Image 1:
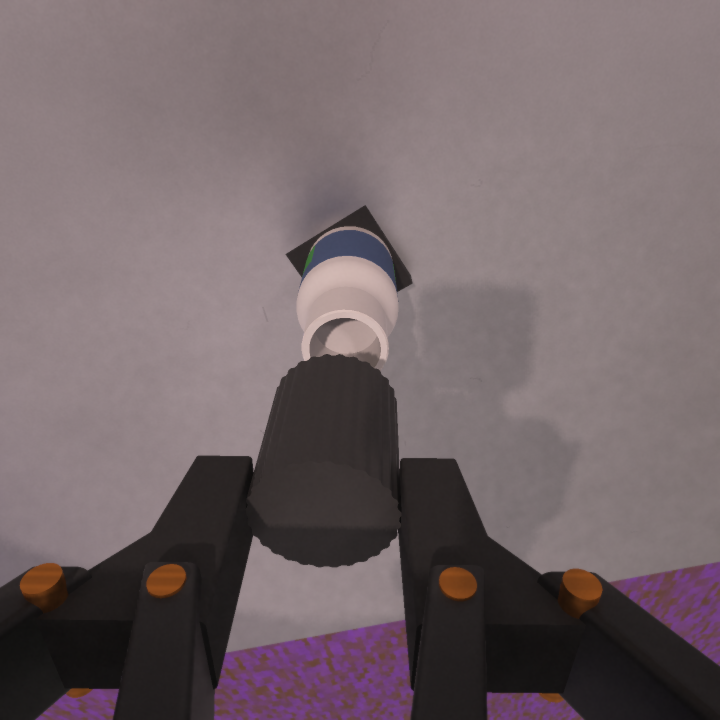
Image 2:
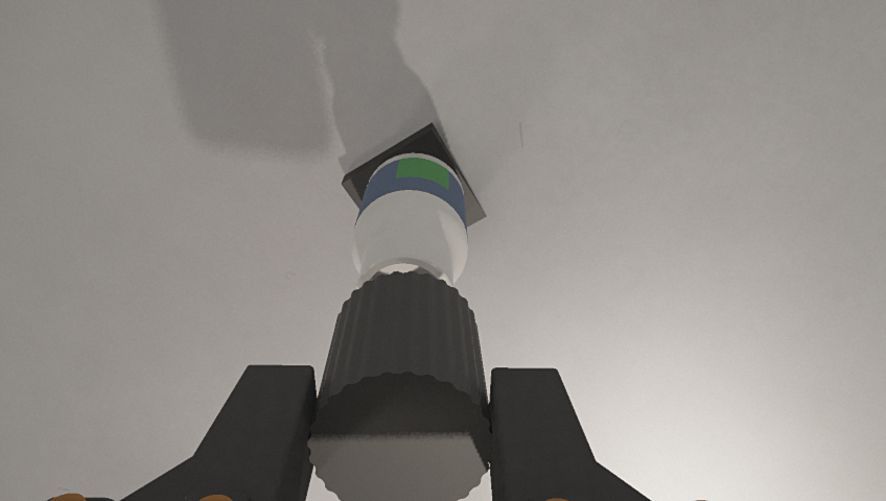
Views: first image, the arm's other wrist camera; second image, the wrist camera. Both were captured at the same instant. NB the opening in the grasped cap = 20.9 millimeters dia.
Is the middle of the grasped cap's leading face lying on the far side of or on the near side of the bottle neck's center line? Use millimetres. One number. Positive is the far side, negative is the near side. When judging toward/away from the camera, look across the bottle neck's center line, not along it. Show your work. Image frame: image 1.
Image 1: leading end at (335, 405), bottle neck at (345, 350)
Image 2: leading end at (406, 334), bottle neck at (404, 299)
Let g be the gap along the axis, d the offset away from image 1's camera, and s the offset to the right in image 1
s ≈ -1.2 mm
In image 1 it looks 11.5 mm out along the axis: 0.49 g + 0.87 d + 0.01 s = 11.5
In image 2 it looks 6.2 mm out along the axis: 0.52 g - 0.85 d + 0.04 s = 6.2
Solving: g = 17.5 mm, d = 3.4 mm
Answer: 3.4
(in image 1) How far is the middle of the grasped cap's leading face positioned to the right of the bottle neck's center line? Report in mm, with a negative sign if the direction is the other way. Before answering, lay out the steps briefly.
Leading end at (335, 405), bottle neck at (345, 350)
Gap along the axis ≈ 17.5 mm
Pushed straight on, it lands at (339, 362)
Its miss has a component of 5.2 px left
Scale that way ≈ 4.26 px/mm
Offset = 5.2 / 4.26 = 1.2 mm
Answer: -1.2
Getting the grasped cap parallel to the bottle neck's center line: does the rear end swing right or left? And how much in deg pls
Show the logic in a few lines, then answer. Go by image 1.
Leading end at (335, 405)
20 mm back along its center line: (327, 475)
If it were straight, that would be at (330, 470)
The difference has a component of 2.7 px left
At about 5.68 px/mm, that's 2.7 / 5.68 = 0.5 mm
Its rear end leans asin(0.5 / 20) = 1° that way, so its leading end points right
Answer: 1° right
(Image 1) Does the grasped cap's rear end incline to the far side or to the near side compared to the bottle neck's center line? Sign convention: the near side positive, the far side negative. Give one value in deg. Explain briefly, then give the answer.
If it were straight, the grasped cap would be seen about 35° from end-on
It's seen about 38° from end-on
Its rear end leans 38 - 35 = 3° to the far side, so its leading end points to the near side
Answer: -3
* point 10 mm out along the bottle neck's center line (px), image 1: (343, 372)
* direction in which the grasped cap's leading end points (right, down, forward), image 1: [0.03, -0.55, 0.84]
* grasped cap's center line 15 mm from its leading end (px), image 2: (404, 384)
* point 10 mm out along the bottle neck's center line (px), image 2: (401, 326)
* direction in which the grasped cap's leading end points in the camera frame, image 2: [-0.03, -0.41, 0.91]
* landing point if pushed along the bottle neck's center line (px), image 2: (411, 285)
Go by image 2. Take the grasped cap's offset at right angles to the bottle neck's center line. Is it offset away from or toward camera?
Toward
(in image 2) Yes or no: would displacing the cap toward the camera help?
No
